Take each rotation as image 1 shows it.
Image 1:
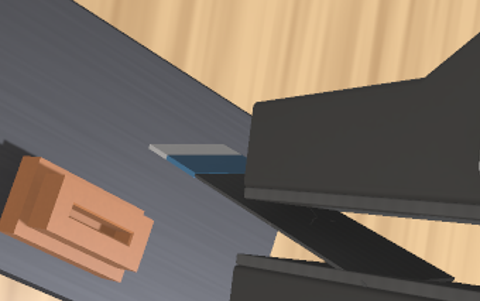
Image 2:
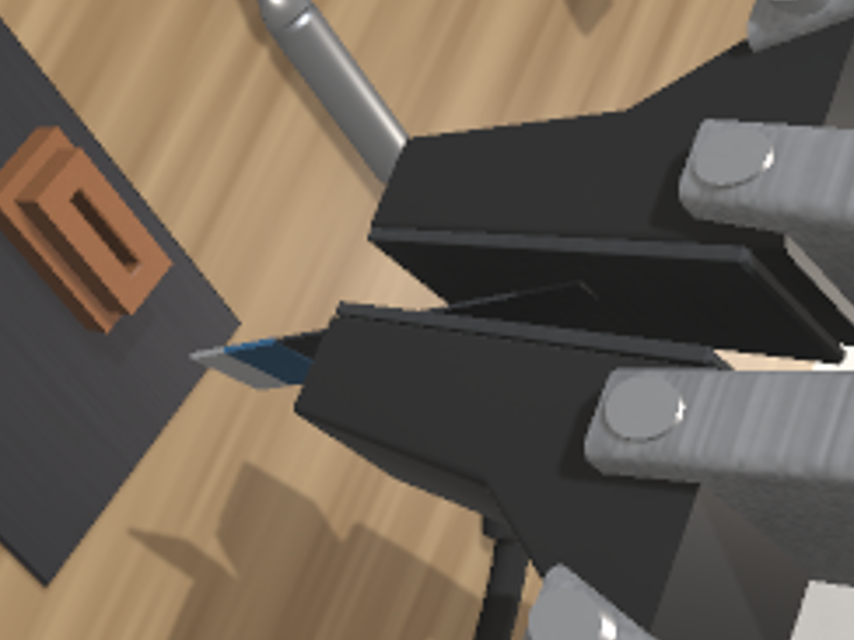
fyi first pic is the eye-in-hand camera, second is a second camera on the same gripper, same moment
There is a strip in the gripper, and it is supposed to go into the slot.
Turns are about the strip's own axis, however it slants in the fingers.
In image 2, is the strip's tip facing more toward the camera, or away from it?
away
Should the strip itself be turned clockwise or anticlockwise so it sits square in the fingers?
clockwise
